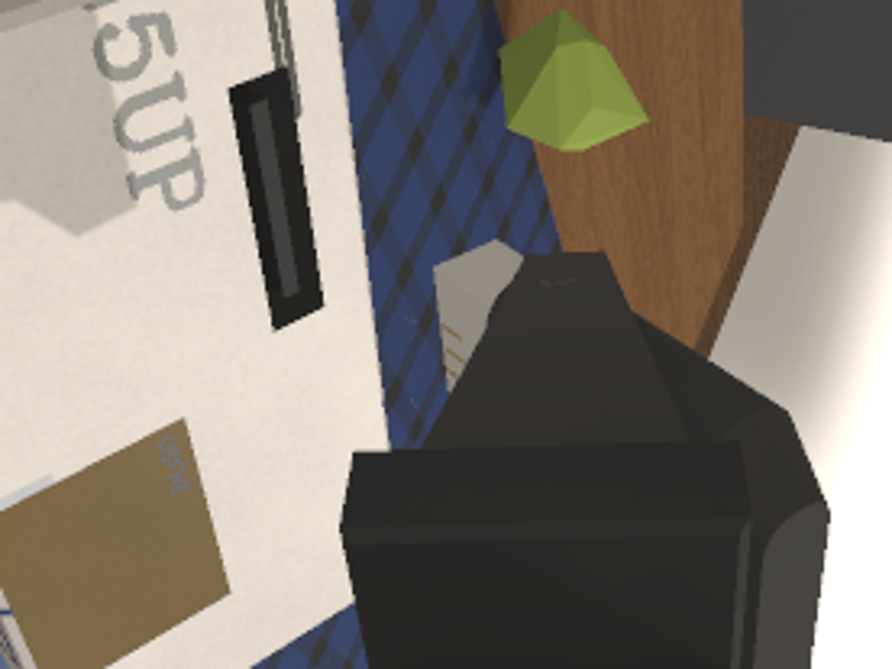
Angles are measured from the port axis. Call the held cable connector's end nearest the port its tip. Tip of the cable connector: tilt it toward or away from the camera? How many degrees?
Toward, 6°

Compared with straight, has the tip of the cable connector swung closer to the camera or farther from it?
farther

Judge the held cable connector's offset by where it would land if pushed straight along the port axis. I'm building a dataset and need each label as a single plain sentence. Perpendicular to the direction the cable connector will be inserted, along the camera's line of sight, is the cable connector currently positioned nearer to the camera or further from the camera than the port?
It is positioned further from the camera.

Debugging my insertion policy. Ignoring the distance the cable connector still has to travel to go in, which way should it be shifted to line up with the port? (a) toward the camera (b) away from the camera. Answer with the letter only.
a

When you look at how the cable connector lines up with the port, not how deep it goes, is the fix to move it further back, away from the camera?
No

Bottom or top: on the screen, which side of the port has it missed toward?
bottom
